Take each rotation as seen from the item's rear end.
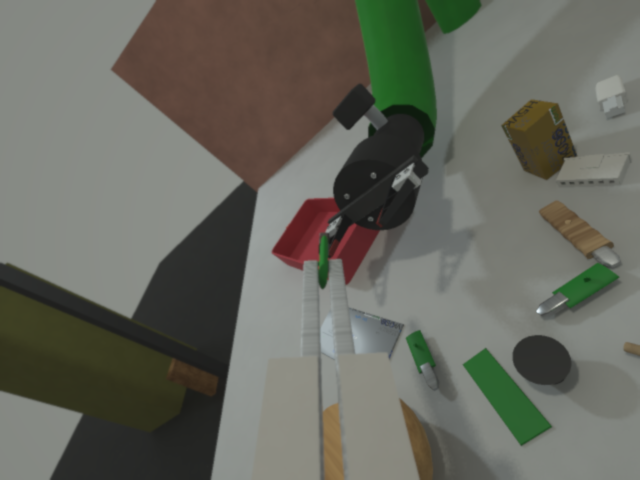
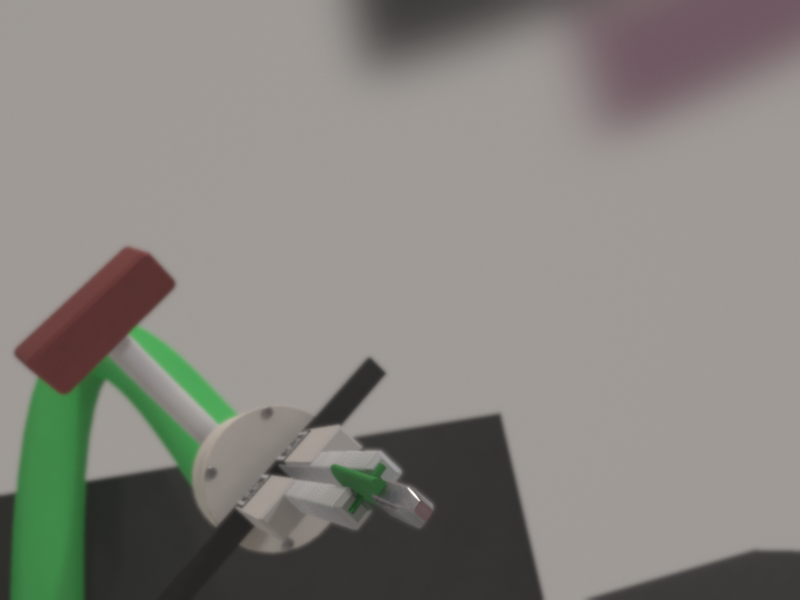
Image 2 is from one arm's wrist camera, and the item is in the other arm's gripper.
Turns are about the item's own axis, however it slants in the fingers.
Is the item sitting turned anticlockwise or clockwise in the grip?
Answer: Clockwise
